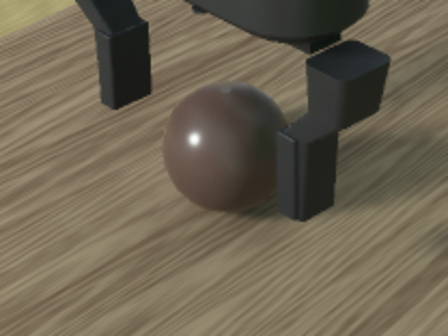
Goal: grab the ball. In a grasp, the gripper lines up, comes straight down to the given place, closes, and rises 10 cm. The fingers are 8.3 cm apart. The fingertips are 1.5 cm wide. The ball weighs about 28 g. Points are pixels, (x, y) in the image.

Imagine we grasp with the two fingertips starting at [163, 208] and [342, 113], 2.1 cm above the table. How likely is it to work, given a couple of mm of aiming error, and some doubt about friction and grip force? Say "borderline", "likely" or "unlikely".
likely
